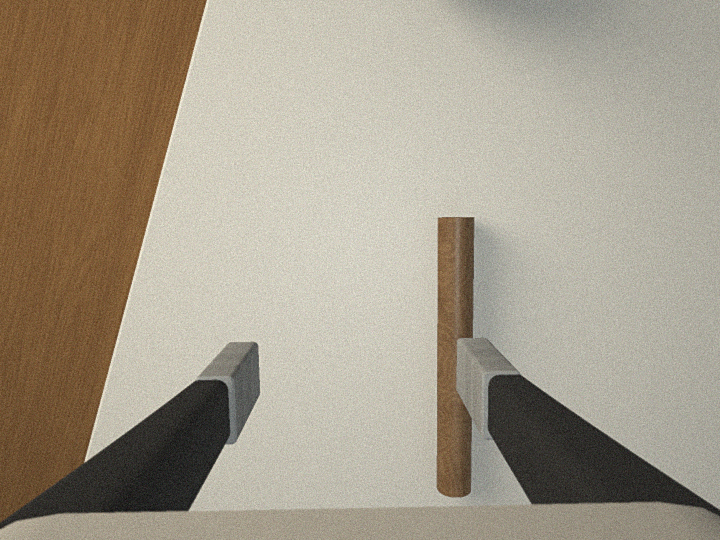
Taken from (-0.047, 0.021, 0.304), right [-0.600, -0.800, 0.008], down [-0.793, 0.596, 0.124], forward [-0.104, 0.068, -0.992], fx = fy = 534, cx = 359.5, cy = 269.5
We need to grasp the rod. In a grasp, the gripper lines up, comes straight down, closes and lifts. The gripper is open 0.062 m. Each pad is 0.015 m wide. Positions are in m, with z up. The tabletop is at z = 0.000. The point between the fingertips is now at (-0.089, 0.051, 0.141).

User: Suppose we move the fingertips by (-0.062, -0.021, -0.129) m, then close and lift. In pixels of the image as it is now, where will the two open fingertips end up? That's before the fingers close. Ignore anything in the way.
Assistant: (398, 362) and (507, 360)

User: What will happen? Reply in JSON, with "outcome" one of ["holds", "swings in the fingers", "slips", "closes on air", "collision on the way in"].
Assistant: {"outcome": "holds"}

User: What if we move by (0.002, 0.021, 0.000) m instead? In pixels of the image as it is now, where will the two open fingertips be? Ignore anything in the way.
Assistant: (204, 403) and (399, 399)
